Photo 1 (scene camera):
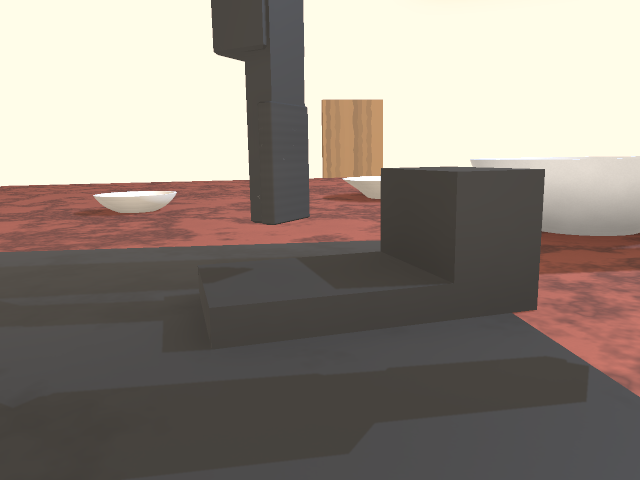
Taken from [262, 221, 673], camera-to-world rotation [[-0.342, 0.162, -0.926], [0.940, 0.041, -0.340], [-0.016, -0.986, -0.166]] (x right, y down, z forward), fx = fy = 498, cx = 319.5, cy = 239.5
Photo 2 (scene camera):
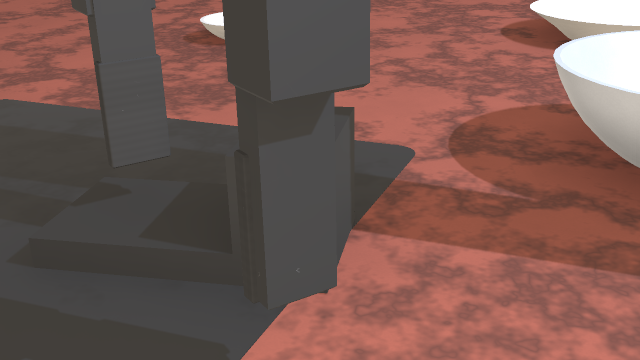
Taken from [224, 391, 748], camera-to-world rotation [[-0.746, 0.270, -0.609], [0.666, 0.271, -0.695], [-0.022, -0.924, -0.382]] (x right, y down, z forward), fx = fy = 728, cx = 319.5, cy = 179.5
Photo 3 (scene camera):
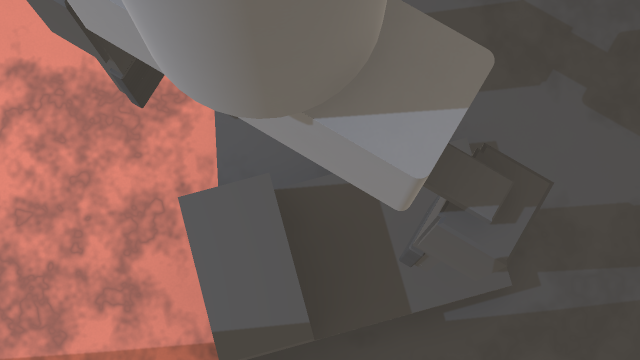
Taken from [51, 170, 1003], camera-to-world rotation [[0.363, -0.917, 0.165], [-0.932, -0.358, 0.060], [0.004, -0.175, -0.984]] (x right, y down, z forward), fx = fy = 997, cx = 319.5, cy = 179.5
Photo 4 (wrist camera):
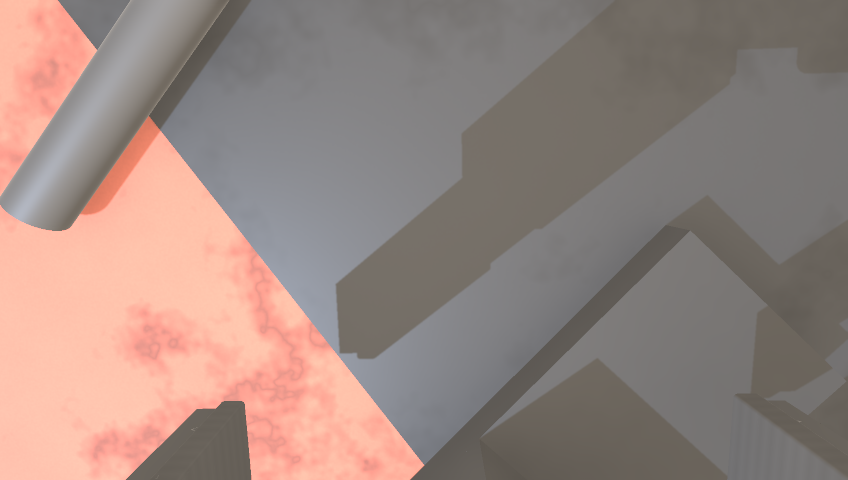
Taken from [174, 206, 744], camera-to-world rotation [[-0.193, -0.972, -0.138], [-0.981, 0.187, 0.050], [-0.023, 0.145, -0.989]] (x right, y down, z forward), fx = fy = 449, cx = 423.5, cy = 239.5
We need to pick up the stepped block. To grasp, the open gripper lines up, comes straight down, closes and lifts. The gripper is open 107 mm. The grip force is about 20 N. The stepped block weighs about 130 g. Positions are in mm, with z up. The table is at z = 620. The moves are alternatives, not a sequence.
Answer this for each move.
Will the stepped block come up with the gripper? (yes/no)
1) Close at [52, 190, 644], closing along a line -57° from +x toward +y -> yes
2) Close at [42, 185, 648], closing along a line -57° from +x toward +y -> yes
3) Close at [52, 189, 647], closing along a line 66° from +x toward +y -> no
